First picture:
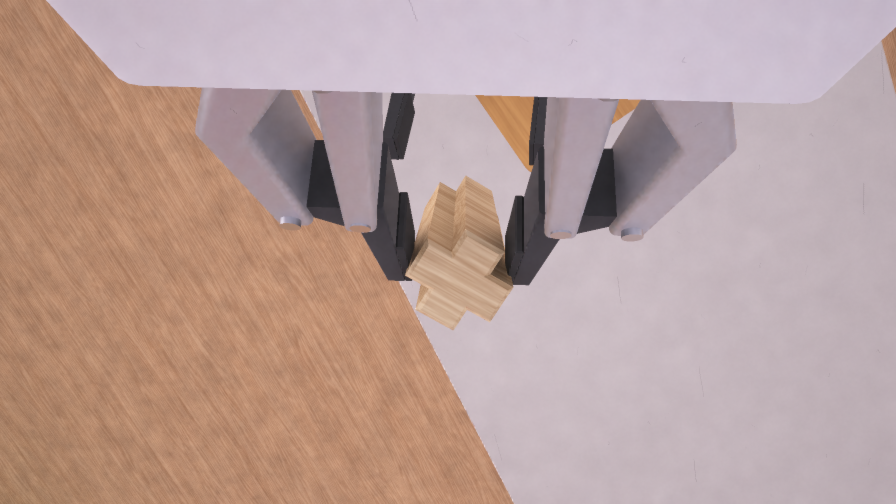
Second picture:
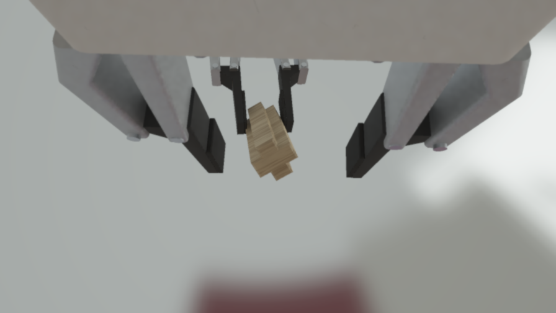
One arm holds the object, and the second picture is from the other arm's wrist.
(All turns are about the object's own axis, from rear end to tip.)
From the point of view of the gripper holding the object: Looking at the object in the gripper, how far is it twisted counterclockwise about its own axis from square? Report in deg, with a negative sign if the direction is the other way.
-29
